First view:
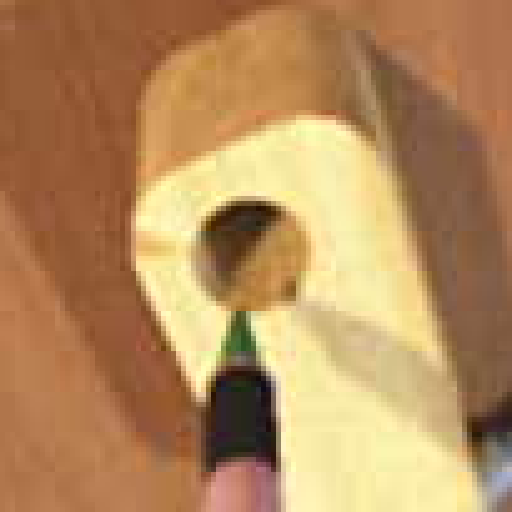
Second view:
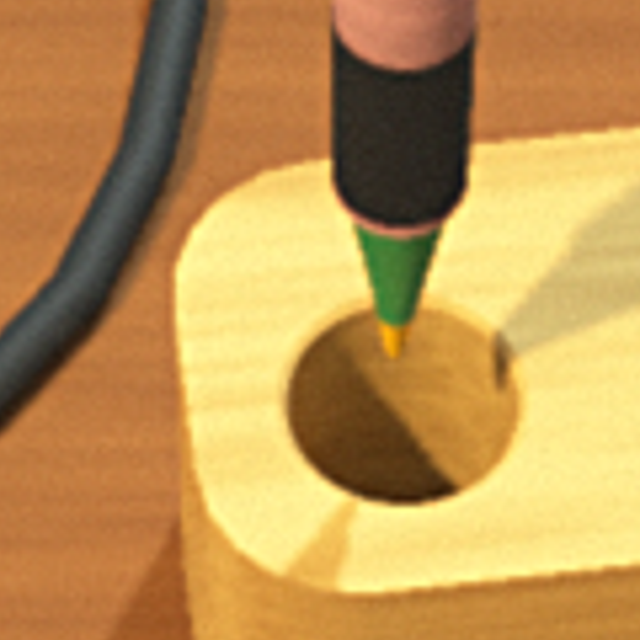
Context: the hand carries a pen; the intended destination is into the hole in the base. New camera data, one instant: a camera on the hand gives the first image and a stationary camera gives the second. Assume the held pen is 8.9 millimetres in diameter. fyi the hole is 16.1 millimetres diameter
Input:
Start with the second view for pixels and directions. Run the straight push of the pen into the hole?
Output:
Yes. It's lined up and straight, so guide it straight in.
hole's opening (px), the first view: (250, 261)
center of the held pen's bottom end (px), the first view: (237, 295)
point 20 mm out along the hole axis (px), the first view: (253, 347)
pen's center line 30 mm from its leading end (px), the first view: (242, 439)
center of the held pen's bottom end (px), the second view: (395, 352)
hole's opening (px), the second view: (402, 399)
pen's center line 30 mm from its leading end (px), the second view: (402, 97)
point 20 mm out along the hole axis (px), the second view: (407, 238)
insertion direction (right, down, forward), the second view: [0.00, 0.63, 0.77]
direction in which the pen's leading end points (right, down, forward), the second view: [0.00, 0.63, 0.77]
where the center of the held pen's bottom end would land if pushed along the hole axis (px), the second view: (393, 420)
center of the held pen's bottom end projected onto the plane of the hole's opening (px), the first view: (236, 259)
